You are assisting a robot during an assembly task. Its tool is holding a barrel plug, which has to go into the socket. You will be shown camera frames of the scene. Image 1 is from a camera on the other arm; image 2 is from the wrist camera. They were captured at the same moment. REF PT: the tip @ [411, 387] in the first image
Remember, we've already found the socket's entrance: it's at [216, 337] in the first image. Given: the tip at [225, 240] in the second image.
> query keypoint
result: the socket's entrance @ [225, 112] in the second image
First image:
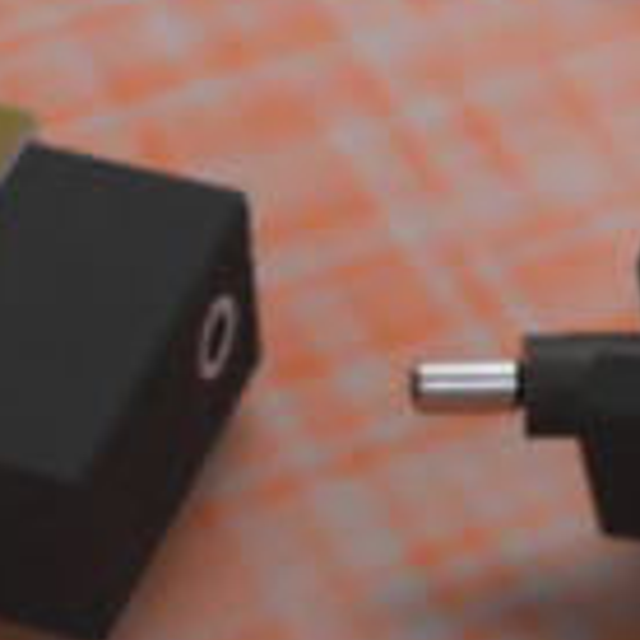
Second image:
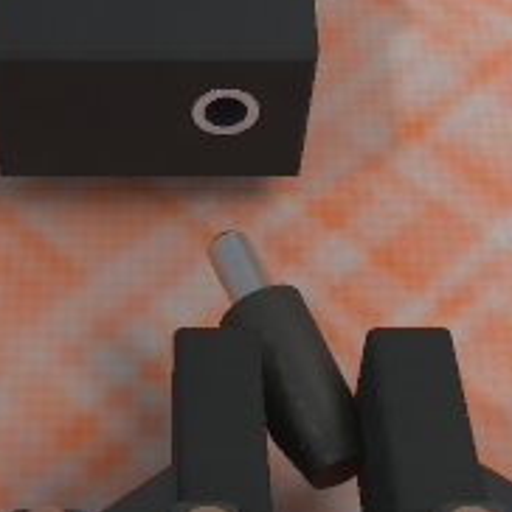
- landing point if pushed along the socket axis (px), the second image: [220, 108]
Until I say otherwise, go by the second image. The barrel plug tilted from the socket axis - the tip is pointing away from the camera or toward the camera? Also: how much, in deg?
2° toward
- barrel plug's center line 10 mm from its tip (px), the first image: [513, 386]
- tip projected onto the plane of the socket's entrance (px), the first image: [213, 338]
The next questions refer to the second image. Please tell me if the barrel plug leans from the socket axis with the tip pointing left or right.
left
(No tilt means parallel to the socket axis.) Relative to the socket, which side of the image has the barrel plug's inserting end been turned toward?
Left
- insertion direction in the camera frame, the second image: [0.00, -0.87, 0.50]
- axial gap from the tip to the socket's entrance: 21 mm
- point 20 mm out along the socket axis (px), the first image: [403, 383]
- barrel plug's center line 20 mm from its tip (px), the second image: [291, 374]
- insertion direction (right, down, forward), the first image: [-0.94, -0.22, 0.27]
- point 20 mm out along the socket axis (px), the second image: [230, 236]
